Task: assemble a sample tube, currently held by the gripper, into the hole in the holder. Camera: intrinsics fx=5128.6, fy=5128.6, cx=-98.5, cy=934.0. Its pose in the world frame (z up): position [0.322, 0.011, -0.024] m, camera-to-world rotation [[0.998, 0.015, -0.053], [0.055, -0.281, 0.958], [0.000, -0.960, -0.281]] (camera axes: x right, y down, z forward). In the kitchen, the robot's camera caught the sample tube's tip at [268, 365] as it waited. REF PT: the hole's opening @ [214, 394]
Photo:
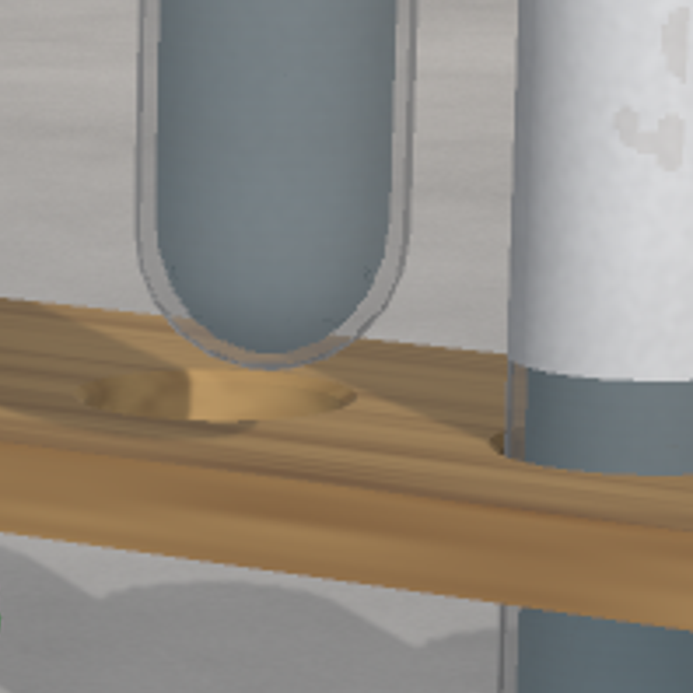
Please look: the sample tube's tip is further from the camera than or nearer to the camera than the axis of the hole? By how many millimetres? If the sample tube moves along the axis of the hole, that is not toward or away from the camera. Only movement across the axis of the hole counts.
20 mm nearer

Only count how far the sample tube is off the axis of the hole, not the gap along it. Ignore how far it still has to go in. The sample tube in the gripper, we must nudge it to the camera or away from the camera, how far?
Away from the camera, 20 mm.

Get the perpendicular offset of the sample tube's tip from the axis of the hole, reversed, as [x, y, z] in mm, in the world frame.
[-2.5, 20.3, 0.0]

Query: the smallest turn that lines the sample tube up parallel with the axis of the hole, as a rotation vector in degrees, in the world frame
[1, 0, 0]

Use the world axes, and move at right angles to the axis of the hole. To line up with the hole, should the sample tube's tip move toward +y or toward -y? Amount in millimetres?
20 mm +y

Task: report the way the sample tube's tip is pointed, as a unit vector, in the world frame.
[-0.01, -0.02, -1.00]

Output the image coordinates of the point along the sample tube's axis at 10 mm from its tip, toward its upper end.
[273, 166]

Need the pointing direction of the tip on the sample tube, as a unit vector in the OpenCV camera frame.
[-0.01, 0.96, 0.27]

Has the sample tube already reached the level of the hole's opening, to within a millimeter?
no

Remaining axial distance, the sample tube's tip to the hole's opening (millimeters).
5 mm

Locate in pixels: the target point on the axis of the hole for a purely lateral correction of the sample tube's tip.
[216, 300]

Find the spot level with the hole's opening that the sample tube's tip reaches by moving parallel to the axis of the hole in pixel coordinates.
[266, 467]
